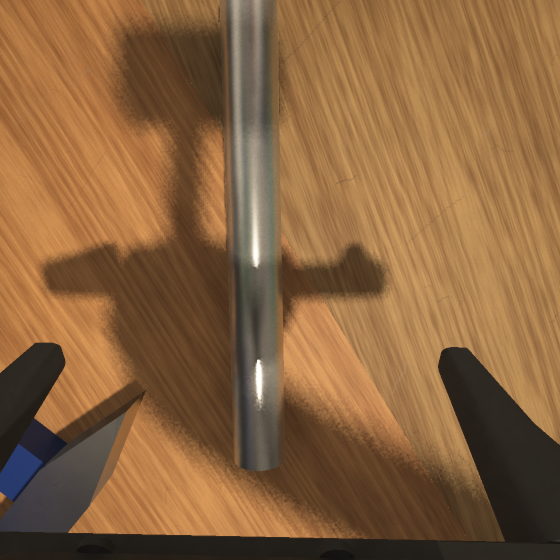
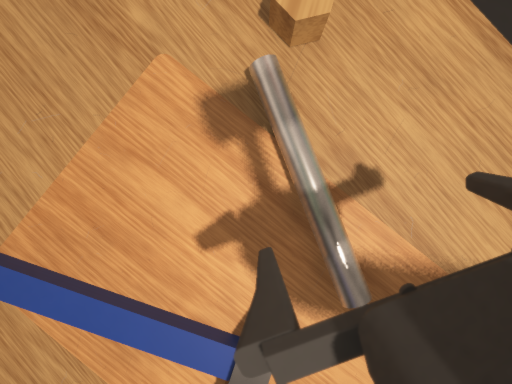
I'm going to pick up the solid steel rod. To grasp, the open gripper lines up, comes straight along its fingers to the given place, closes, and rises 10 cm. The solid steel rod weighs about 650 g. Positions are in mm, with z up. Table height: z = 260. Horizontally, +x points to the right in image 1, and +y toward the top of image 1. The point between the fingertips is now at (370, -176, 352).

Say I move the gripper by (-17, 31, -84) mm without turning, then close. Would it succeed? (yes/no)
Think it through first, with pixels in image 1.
Open fingertips: (116, 234) and (339, 235)
Their height above the table: 8 mm
Way in: clear.
The fingers overlap it by 19 mm from their tips.
Width at the pads: 23 mm
Once gripped, the pads press on it head-on.
Weight: about 650 g
Center of mass: (254, 242)
The pads can hold that.
Answer: yes
